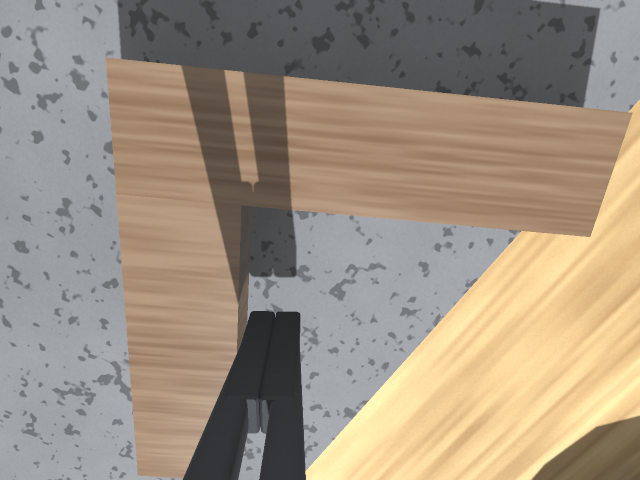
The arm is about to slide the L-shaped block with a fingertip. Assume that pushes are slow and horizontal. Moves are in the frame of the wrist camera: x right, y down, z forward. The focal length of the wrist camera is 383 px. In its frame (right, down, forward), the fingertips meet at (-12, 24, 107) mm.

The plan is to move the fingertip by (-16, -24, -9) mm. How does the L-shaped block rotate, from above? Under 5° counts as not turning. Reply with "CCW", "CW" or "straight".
CW

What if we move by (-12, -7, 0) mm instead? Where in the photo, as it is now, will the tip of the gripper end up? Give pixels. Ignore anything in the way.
(234, 301)

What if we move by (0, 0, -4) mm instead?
(273, 329)

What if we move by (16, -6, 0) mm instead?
(331, 305)
